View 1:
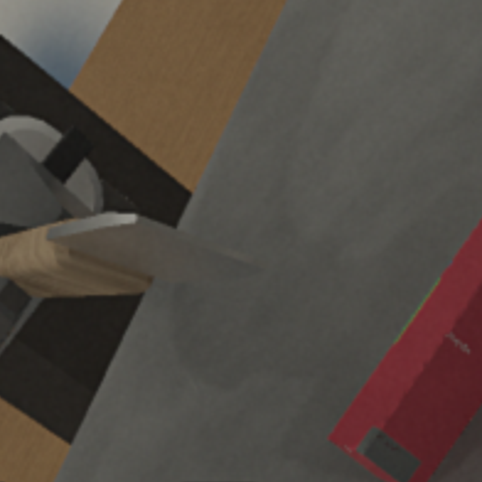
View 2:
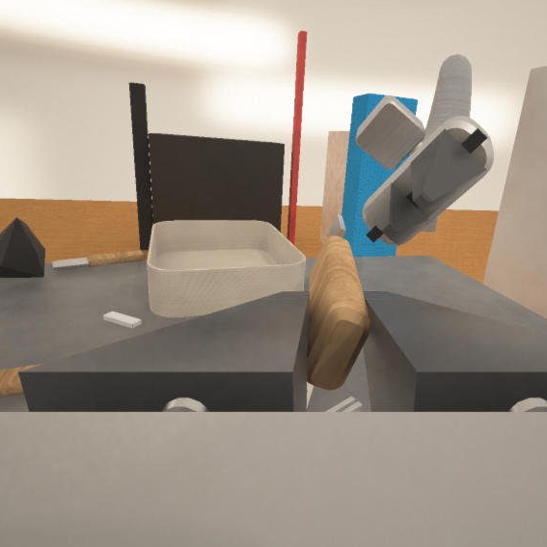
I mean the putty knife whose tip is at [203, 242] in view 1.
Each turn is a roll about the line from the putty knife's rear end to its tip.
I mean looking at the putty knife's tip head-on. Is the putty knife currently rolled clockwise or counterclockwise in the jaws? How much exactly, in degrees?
counterclockwise, 22.6°
